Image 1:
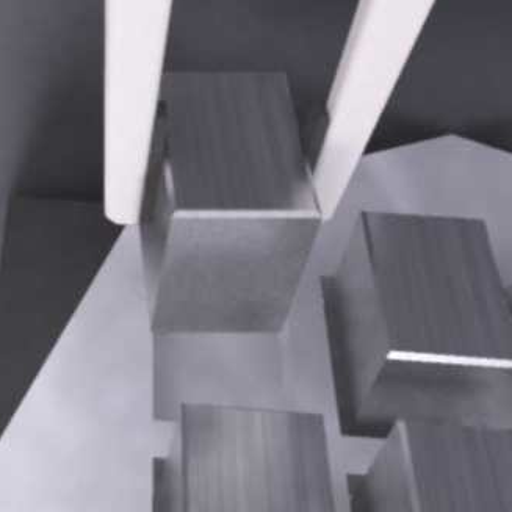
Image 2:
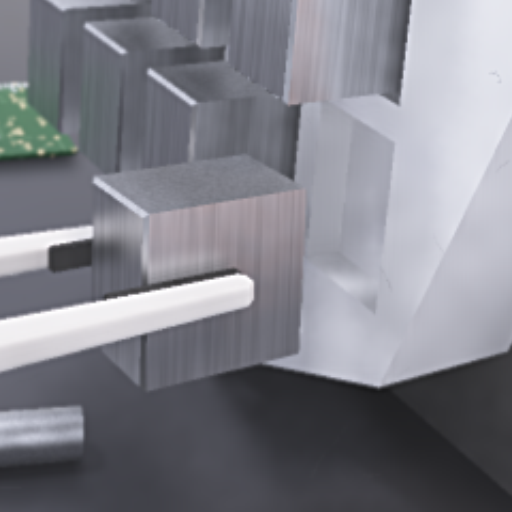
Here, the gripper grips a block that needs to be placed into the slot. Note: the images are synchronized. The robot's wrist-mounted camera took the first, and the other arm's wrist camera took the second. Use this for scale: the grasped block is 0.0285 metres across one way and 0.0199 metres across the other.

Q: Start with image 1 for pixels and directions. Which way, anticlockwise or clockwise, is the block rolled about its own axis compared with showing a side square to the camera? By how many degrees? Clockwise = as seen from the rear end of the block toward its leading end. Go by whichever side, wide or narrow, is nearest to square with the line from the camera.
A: Anticlockwise, 17°

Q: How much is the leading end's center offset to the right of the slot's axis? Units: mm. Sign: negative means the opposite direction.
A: -6

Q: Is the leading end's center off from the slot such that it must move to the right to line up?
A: Yes

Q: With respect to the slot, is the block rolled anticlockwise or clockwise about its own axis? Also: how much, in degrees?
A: Anticlockwise, 5°

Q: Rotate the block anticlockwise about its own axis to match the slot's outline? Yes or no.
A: No

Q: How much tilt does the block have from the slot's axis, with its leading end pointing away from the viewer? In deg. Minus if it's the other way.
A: 0

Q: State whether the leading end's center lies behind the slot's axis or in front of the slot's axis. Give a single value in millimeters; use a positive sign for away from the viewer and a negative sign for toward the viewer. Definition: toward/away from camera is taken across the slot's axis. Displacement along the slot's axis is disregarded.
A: 2

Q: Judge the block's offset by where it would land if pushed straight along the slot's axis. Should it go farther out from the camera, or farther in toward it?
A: Farther in toward the camera, 2 mm.
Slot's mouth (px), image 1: (221, 342)
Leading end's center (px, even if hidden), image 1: (203, 261)
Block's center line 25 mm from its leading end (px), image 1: (228, 154)
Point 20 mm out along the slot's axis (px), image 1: (241, 272)
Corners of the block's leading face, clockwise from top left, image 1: (139, 198), (248, 198), (275, 331), (153, 331)
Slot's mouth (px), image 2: (348, 203)
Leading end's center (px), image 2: (275, 251)
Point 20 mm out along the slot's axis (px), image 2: (248, 221)
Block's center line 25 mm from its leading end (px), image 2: (136, 278)
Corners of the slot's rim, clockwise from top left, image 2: (321, 96), (395, 142), (375, 314), (305, 258)
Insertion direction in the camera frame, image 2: [0.80, -0.07, 0.60]
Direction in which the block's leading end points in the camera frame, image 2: [0.80, -0.07, 0.60]
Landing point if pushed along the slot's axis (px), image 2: (362, 234)
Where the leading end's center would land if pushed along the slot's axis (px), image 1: (189, 322)
